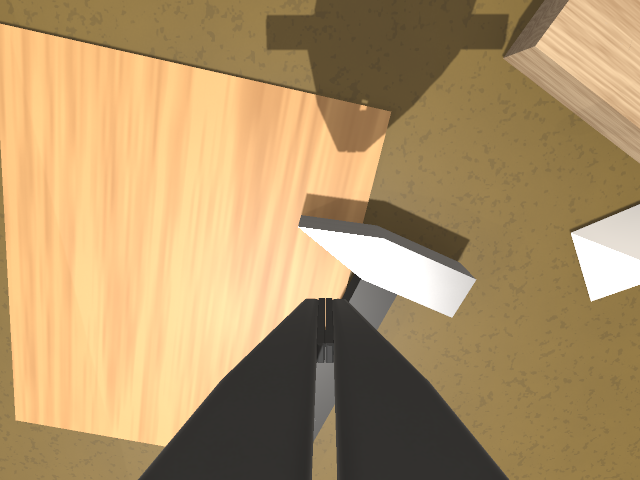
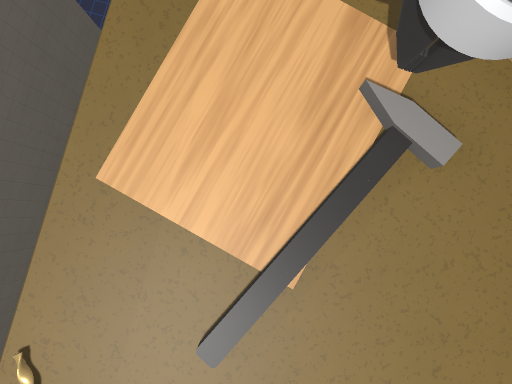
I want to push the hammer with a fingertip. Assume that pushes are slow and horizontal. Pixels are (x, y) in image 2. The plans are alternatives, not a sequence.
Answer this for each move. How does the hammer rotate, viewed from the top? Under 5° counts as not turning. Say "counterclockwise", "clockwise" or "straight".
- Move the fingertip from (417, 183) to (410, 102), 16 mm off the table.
counterclockwise
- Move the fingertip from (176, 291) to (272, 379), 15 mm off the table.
counterclockwise
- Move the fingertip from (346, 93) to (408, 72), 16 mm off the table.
clockwise
